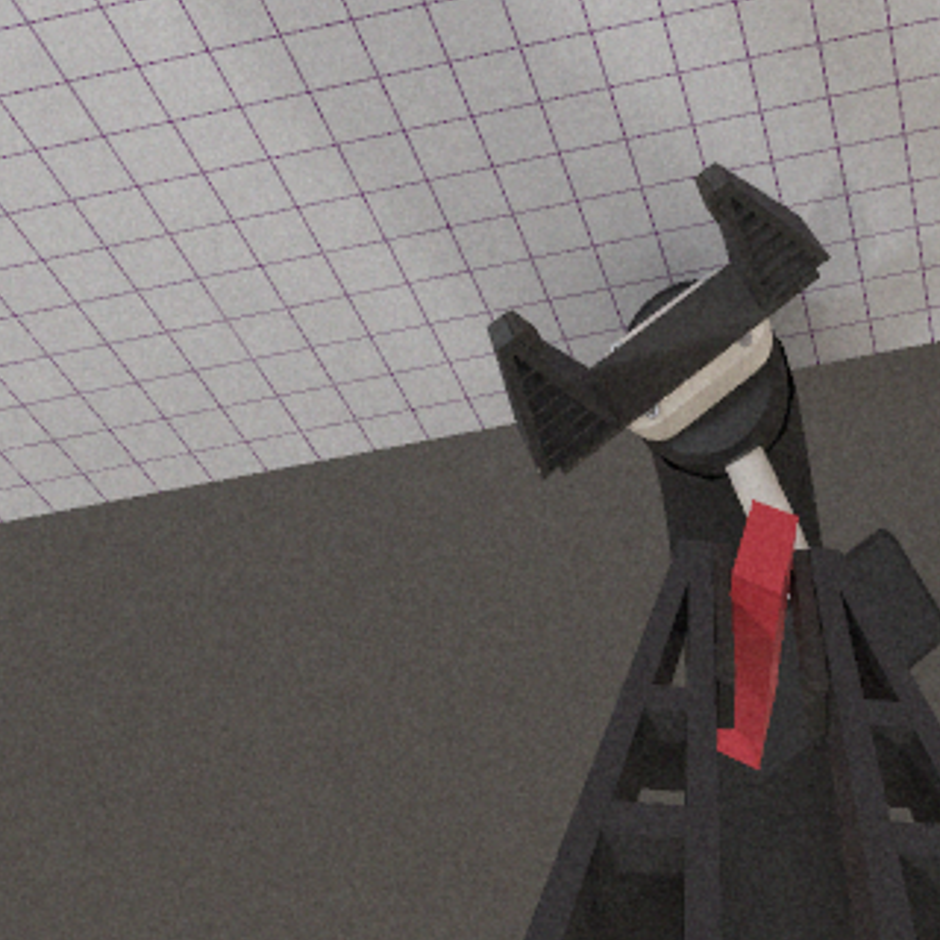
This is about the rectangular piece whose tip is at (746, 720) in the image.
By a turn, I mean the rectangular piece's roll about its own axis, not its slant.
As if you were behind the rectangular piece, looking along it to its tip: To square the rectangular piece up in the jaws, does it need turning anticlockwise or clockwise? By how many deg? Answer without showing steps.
17° anticlockwise
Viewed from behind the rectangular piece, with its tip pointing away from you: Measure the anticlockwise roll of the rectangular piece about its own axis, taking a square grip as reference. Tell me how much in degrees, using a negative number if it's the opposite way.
-17
